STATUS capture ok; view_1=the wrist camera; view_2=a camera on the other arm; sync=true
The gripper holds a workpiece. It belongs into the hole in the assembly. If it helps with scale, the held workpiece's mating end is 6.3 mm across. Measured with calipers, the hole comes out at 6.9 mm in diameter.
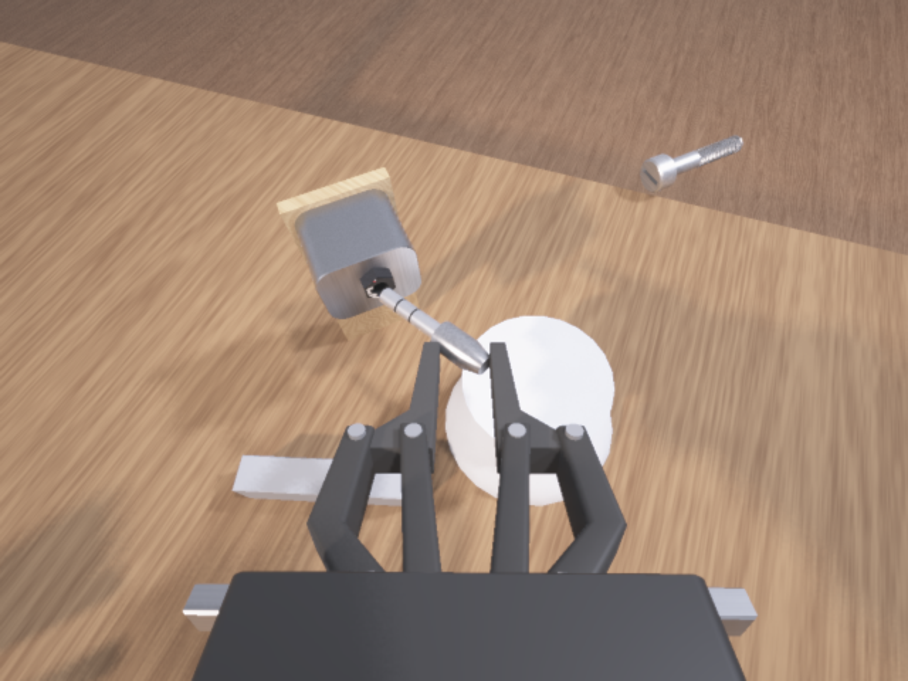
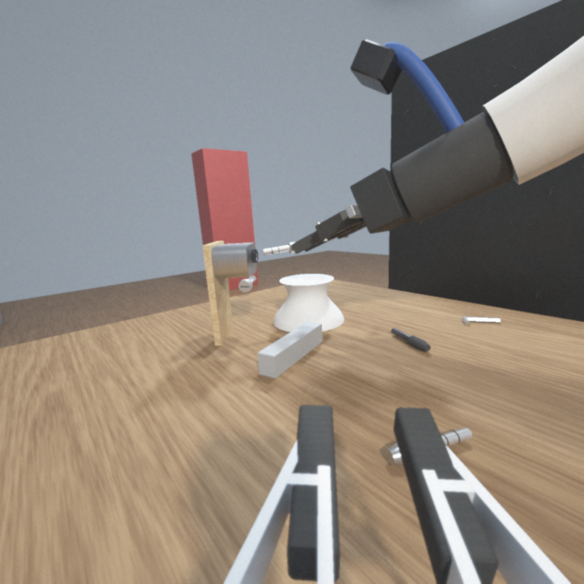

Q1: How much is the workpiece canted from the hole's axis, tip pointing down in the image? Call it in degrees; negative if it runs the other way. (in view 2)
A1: 6.4
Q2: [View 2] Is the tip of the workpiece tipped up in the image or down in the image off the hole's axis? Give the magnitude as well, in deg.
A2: down, 6.4°
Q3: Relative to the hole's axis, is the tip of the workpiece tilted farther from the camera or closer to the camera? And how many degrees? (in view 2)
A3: closer, 24.8°
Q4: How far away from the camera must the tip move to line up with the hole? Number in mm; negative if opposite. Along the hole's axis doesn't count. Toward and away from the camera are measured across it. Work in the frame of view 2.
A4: 0
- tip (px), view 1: (384, 294)
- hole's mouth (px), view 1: (380, 288)
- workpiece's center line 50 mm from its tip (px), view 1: (483, 365)
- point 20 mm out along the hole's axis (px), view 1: (397, 327)
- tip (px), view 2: (262, 252)
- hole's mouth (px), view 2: (257, 255)
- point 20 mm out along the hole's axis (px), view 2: (276, 255)
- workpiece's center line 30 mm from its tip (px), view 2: (289, 248)
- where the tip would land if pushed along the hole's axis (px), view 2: (257, 252)
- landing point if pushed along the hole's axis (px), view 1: (379, 282)
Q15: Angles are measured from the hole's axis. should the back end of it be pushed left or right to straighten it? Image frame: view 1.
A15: left
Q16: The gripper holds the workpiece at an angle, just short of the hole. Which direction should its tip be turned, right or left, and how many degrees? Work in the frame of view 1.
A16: Right, 25.5 degrees
